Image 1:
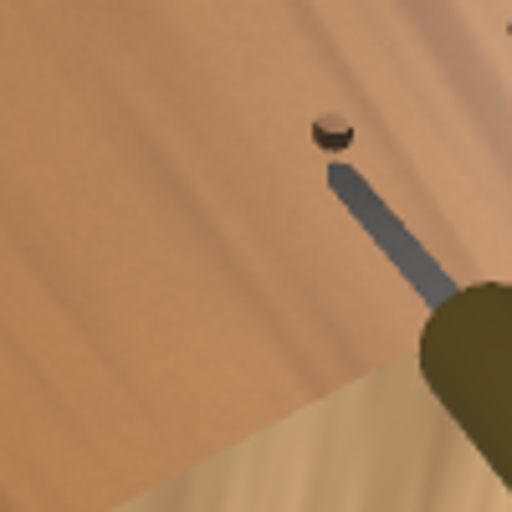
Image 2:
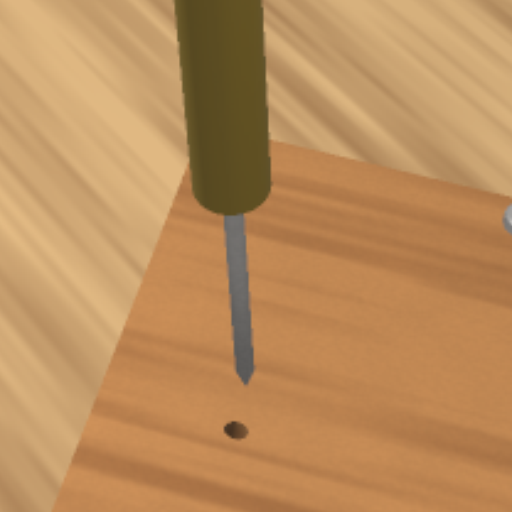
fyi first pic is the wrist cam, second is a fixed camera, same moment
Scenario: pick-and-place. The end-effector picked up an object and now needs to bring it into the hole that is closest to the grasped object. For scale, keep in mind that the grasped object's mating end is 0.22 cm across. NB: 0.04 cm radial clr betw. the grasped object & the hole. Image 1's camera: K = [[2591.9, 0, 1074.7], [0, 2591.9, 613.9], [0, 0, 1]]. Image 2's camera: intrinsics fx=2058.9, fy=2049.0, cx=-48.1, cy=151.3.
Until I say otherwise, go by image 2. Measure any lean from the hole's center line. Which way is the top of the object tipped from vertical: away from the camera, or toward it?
toward

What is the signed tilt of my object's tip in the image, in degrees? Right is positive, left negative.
8°
